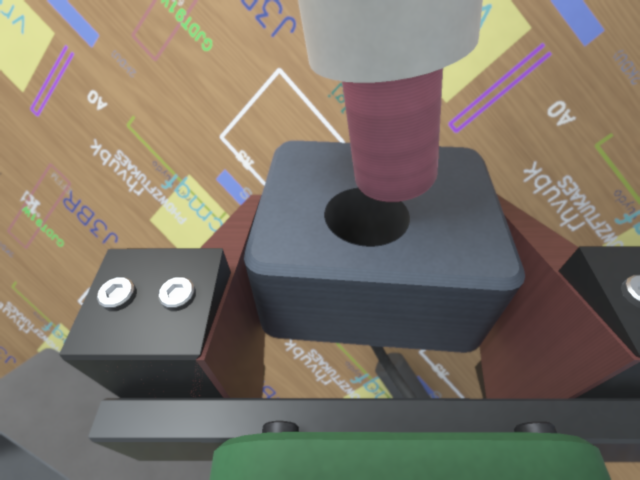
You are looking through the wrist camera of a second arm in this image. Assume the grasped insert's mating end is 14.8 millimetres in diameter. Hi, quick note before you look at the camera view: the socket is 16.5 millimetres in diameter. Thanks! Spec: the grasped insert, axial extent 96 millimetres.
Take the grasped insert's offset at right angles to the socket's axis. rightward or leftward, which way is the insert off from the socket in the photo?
rightward
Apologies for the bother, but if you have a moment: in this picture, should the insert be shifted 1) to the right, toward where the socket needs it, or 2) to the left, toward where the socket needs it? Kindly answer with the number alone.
2
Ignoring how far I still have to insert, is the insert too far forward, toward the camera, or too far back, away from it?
It's too far back.
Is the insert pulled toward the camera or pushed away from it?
pushed
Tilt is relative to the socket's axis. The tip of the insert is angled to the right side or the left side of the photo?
It is angled to the right side.
